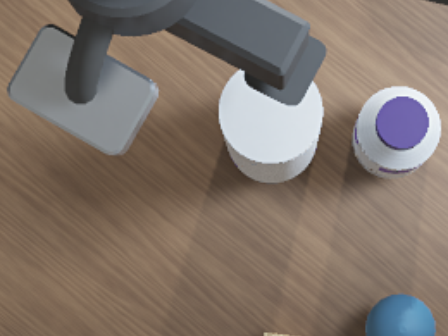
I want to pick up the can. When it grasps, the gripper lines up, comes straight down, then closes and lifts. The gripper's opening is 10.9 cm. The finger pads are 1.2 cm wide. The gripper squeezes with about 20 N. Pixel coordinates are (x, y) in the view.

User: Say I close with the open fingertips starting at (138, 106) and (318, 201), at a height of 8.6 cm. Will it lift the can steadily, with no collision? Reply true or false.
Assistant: false
